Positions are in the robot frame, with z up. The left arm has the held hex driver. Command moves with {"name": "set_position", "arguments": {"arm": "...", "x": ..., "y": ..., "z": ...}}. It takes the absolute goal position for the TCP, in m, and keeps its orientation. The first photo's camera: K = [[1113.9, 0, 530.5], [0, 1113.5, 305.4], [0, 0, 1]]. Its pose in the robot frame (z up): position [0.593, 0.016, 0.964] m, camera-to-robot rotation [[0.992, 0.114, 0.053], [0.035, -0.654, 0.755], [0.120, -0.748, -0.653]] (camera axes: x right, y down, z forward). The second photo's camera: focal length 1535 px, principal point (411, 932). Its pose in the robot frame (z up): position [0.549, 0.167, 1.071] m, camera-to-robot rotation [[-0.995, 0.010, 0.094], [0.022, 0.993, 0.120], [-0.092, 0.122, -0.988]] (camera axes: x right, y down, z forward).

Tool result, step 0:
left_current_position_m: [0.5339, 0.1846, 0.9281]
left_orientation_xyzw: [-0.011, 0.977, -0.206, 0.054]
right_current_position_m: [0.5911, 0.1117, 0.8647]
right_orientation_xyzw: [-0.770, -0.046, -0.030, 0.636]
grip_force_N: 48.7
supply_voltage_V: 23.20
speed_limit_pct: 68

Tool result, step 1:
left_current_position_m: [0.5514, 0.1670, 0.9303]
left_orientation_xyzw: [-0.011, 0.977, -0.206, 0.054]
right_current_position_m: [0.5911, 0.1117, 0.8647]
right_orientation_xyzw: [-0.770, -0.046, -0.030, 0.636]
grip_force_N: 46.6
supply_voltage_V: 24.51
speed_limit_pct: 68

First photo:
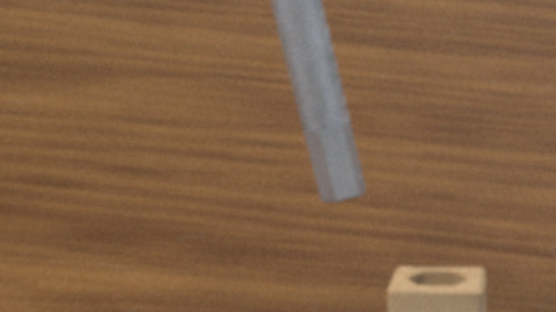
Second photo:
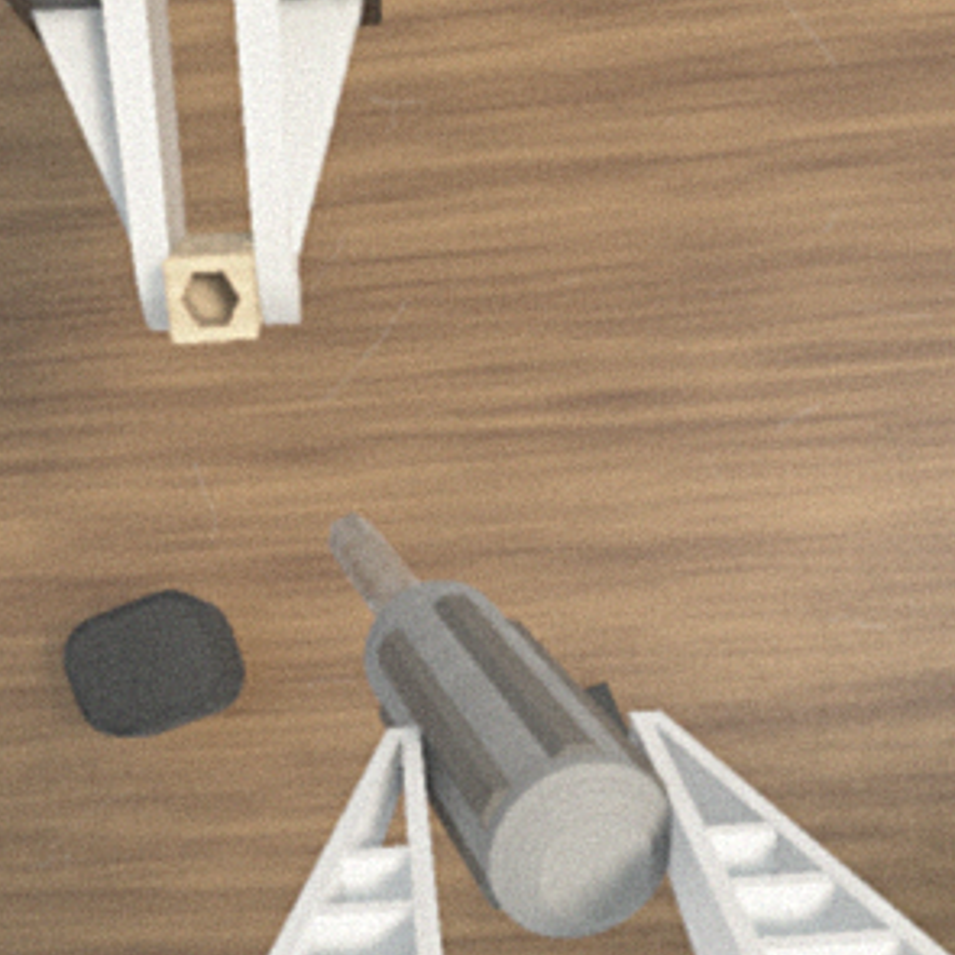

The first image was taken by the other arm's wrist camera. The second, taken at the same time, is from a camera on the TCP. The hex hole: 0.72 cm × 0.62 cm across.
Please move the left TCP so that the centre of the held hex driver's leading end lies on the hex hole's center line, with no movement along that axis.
{"name": "set_position", "arguments": {"arm": "left", "x": 0.5659, "y": 0.1414, "z": 0.9434}}
